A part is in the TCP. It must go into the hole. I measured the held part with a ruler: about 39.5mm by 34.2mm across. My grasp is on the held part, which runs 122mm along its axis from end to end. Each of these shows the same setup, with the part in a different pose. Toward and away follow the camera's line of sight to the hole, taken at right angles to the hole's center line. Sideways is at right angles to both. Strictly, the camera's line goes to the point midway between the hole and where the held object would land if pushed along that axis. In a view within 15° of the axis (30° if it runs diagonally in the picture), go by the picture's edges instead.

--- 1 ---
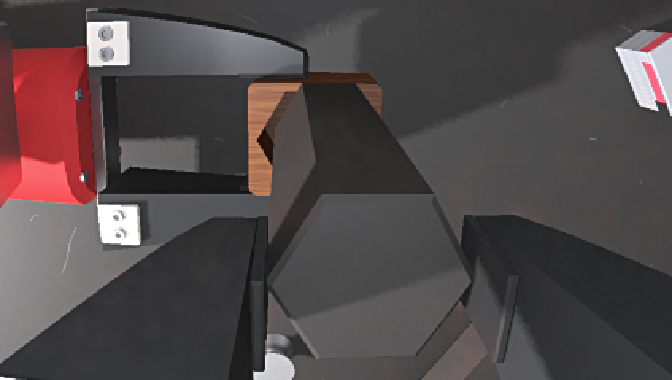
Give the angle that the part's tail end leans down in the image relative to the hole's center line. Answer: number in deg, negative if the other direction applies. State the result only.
1

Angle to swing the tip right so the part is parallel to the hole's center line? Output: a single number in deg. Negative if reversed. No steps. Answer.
2

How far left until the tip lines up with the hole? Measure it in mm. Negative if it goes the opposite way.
4.9
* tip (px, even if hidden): (327, 127)
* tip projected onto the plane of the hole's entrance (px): (327, 125)
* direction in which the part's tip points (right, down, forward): [0.00, -0.25, 0.97]

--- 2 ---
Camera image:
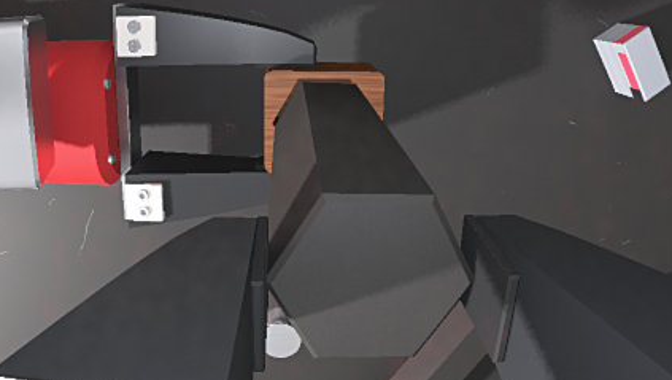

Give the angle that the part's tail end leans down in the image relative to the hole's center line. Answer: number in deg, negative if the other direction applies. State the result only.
0

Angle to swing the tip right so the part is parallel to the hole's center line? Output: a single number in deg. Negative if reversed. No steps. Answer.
0

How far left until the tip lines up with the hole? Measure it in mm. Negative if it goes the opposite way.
-0.7
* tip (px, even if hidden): (327, 127)
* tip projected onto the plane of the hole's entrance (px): (322, 111)
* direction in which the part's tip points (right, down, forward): [0.00, -0.25, 0.97]

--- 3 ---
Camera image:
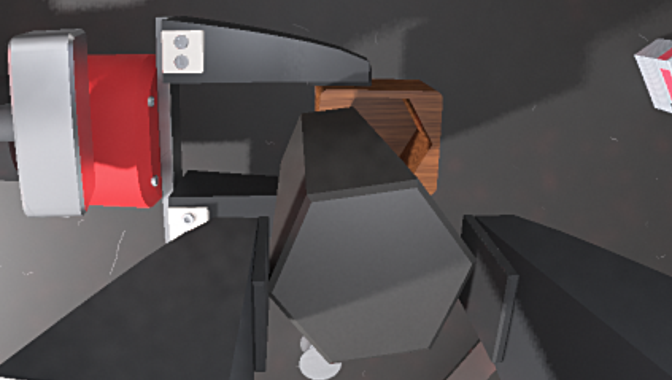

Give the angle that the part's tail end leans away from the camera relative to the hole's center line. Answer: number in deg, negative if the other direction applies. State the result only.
-5

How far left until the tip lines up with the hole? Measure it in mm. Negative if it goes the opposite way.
-18.8
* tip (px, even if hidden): (332, 153)
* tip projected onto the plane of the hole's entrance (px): (329, 143)
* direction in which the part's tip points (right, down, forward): [0.02, -0.16, 0.99]

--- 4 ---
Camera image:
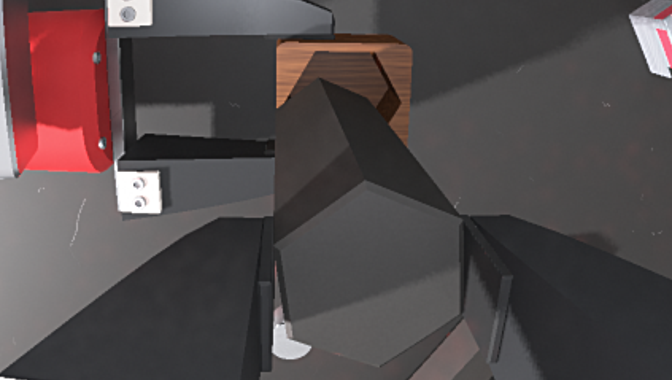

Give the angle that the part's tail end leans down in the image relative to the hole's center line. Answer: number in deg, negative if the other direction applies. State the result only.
-2

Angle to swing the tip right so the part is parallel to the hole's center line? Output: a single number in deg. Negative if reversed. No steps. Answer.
1

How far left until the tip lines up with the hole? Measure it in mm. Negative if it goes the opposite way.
-7.2
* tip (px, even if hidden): (324, 128)
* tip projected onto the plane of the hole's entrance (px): (324, 127)
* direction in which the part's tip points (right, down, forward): [-0.01, -0.24, 0.97]

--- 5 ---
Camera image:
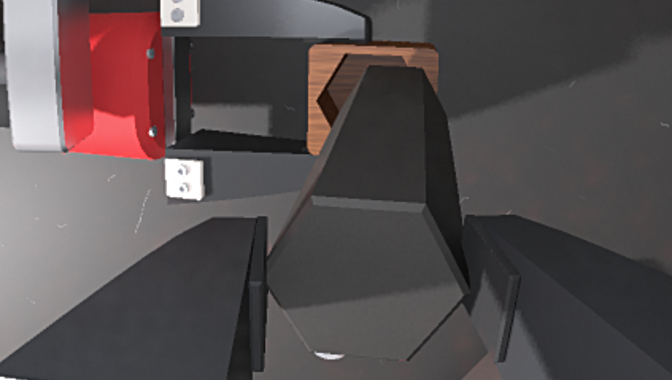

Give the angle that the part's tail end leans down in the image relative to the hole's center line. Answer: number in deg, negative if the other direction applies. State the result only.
4

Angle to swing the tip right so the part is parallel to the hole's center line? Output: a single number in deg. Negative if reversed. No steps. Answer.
0

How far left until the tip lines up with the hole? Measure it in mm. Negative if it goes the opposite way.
9.0
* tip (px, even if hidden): (393, 110)
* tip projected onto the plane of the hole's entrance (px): (394, 105)
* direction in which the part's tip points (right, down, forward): [0.22, -0.30, 0.93]

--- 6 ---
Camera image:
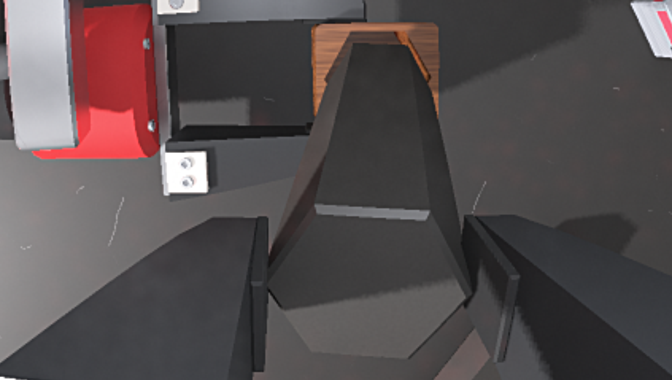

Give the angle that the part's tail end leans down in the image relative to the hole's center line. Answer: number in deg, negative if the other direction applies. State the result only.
11

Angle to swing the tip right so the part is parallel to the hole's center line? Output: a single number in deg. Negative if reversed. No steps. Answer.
-9

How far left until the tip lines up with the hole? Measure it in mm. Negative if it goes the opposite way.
-3.3
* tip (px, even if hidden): (378, 88)
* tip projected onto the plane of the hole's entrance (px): (370, 81)
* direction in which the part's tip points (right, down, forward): [0.16, -0.38, 0.91]
